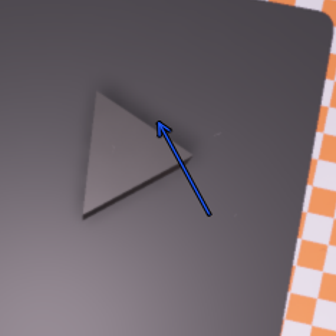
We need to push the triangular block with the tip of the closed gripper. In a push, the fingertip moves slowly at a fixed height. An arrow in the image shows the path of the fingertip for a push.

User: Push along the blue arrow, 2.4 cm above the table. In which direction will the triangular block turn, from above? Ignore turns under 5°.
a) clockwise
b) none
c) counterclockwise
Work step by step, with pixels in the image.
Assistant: The push goes from (209, 214) to (159, 123).
In the image, it goes mostly up.
The center of mass is at (122, 158).
The push's line passes right of the center of mass.
Pushing up, right of the center of mass, turns it counterclockwise.
Answer: c
